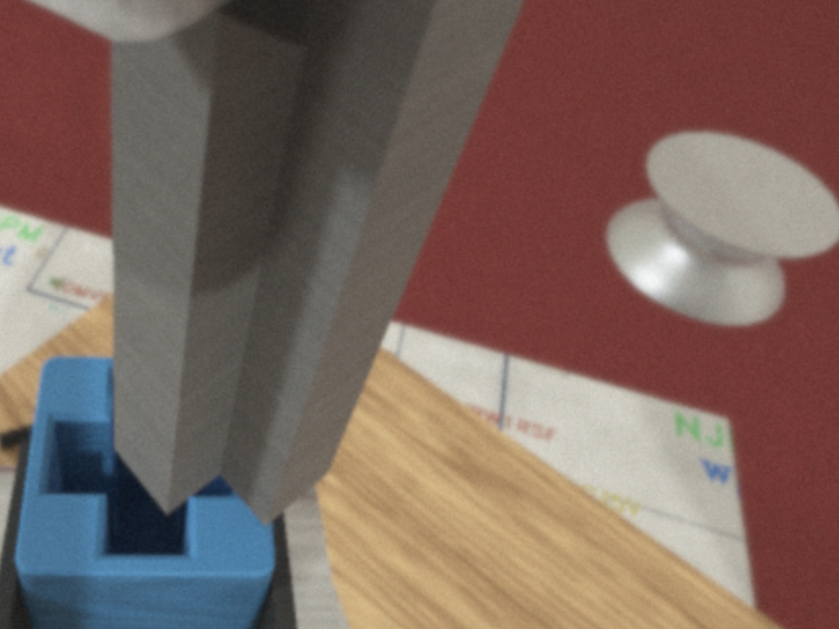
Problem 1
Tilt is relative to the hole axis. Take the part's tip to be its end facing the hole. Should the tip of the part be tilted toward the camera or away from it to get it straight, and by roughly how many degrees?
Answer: Toward the camera, 3°
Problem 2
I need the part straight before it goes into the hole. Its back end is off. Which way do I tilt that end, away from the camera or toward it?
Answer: Away from the camera.
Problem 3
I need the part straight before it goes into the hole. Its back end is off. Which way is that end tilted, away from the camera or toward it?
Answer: Toward the camera.
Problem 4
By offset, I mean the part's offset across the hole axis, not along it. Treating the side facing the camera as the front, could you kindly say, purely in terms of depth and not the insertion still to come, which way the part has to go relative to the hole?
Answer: Toward the back
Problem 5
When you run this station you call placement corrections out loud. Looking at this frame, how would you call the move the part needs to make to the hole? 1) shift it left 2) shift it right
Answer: 1
